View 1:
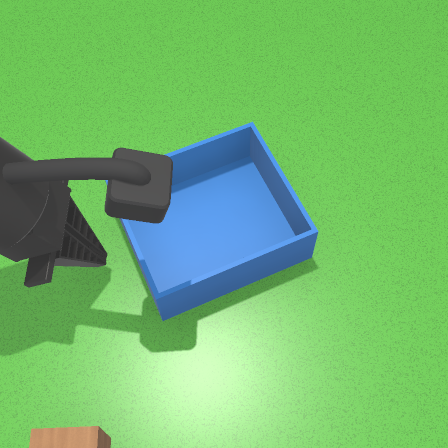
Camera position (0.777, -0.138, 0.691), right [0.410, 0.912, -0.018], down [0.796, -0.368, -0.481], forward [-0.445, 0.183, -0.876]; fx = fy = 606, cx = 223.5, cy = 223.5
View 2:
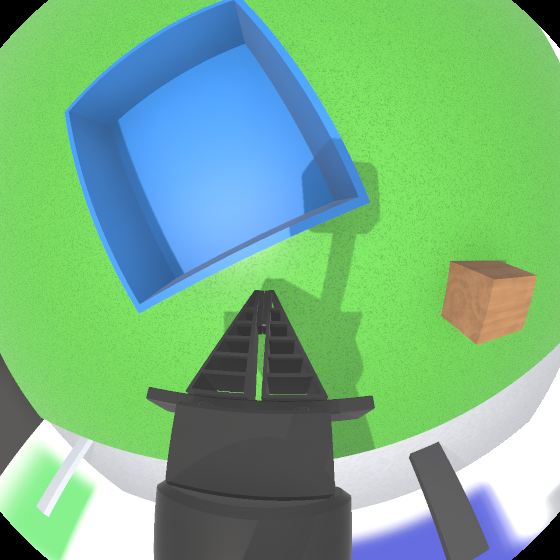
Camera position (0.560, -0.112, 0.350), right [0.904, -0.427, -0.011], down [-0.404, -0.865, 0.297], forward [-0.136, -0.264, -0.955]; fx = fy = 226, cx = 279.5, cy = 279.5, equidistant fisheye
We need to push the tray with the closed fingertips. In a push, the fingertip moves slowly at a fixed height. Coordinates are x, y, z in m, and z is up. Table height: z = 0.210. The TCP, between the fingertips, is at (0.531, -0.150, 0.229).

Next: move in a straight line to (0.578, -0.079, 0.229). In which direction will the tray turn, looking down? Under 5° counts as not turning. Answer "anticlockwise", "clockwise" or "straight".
anticlockwise

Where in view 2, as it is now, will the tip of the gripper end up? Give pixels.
(287, 143)
